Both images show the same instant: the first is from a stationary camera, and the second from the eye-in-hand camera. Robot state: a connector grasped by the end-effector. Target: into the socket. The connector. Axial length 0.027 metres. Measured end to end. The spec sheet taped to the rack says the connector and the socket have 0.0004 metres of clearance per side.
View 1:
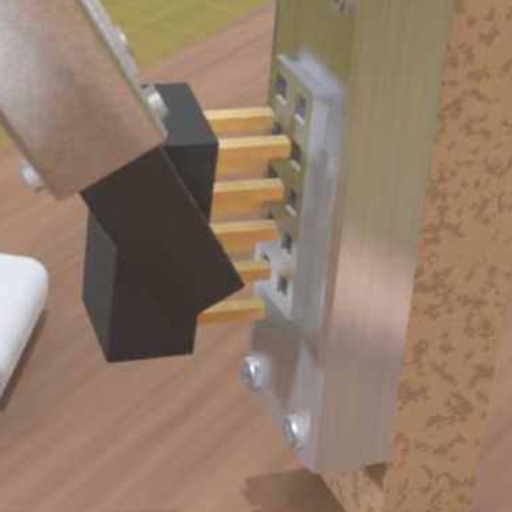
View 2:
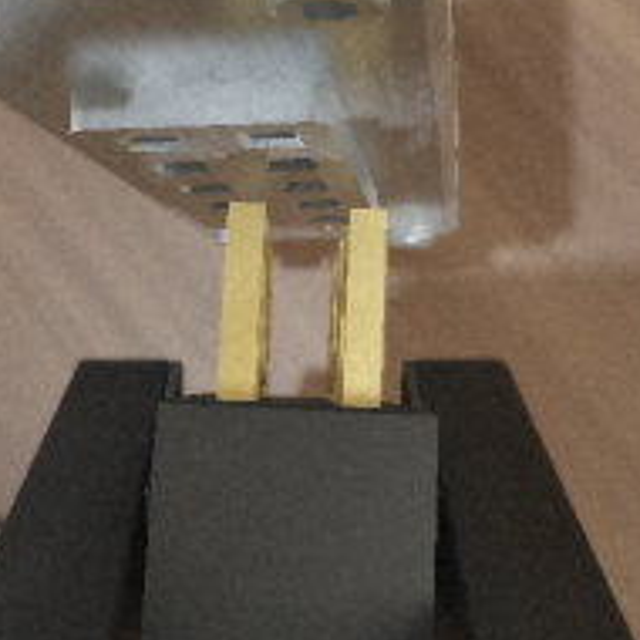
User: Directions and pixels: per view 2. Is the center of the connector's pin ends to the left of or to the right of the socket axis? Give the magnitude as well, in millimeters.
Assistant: right, 4.1 mm

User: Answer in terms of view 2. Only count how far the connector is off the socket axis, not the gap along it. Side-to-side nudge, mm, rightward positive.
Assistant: -4.1 mm

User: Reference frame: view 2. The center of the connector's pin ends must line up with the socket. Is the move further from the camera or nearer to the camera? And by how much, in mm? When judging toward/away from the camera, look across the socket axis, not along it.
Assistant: nearer, 1.8 mm

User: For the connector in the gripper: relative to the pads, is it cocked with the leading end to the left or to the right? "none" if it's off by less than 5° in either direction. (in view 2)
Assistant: none

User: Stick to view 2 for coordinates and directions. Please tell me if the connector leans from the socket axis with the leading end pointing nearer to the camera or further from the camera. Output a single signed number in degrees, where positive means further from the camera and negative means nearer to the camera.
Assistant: -1

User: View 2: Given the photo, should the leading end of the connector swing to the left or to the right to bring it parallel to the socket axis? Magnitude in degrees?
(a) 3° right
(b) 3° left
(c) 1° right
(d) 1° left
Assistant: b

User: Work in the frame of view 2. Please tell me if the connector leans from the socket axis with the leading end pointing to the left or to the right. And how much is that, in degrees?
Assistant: right, 3°

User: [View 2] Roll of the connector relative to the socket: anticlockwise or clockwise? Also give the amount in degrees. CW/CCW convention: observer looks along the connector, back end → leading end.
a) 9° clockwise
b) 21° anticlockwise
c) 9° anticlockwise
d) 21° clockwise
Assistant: a
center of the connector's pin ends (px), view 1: [266, 215]
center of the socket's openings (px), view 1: [281, 189]
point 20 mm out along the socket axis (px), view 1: [165, 200]
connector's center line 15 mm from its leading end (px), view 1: [177, 222]
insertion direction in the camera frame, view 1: [0.91, -0.13, 0.40]
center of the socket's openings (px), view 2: [254, 187]
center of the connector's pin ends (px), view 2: [305, 239]
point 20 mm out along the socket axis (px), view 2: [252, 445]
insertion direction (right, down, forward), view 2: [0.00, -0.98, 0.21]
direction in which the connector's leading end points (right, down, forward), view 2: [0.05, -0.98, 0.19]
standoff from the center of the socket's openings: 3.9 mm
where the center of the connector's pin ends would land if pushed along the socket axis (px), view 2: [305, 192]
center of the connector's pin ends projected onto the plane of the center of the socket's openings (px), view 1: [288, 213]
